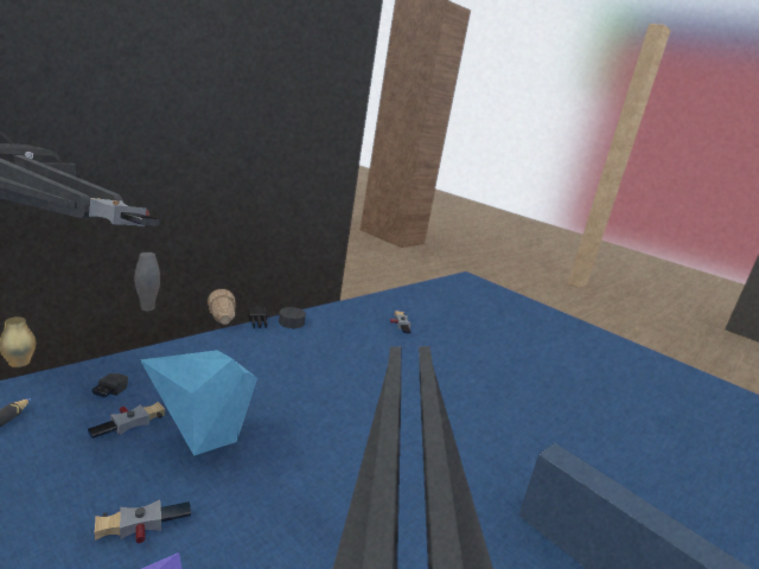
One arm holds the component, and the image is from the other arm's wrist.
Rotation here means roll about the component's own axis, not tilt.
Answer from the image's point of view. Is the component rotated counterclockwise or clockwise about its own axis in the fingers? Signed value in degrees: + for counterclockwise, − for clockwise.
-8
